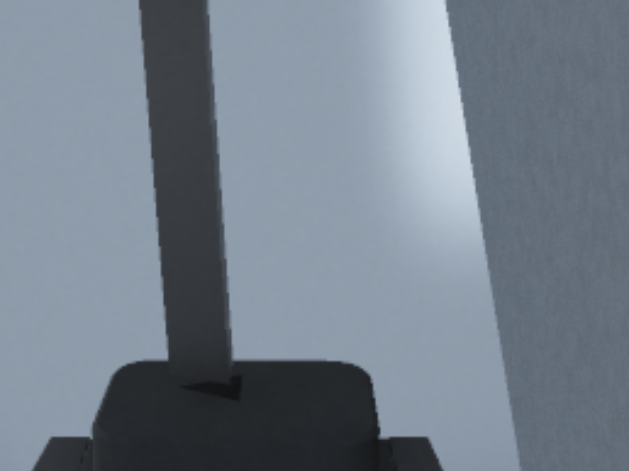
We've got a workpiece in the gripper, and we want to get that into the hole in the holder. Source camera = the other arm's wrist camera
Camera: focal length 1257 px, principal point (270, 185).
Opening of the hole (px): (219, 387)
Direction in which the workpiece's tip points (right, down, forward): [0.06, 0.97, 0.22]
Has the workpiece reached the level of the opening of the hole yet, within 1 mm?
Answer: No
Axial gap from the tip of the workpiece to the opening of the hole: 2.9 mm
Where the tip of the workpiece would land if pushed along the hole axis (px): (211, 393)
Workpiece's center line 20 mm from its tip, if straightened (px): (209, 222)
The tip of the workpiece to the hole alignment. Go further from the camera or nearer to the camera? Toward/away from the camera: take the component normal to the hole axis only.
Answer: Further
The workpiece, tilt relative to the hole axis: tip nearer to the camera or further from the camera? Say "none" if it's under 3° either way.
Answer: none
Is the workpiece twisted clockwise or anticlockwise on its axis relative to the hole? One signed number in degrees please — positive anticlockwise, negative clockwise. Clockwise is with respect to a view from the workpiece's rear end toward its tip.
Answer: 0
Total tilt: 3°
